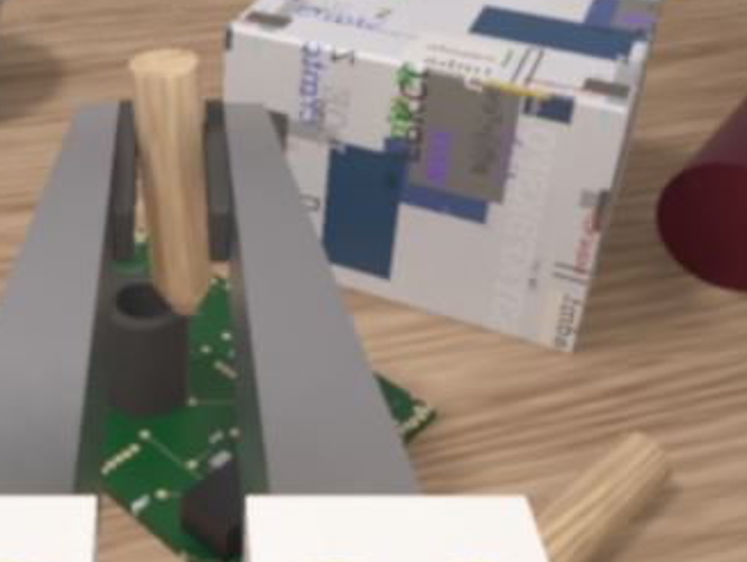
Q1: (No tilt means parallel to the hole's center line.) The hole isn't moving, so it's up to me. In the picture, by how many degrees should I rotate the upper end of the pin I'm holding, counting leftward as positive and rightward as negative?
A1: -5°
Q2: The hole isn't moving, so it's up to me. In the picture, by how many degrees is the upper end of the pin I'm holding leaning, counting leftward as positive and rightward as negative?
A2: 5°
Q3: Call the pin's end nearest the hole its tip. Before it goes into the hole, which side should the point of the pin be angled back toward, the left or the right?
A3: It should be angled back toward the left.
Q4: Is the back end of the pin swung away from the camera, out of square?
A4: Yes
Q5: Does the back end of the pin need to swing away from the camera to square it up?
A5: No
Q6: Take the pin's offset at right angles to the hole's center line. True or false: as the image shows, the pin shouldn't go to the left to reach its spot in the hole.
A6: False
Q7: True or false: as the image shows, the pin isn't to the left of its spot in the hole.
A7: True
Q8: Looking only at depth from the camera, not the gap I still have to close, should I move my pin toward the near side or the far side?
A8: Toward the far side.
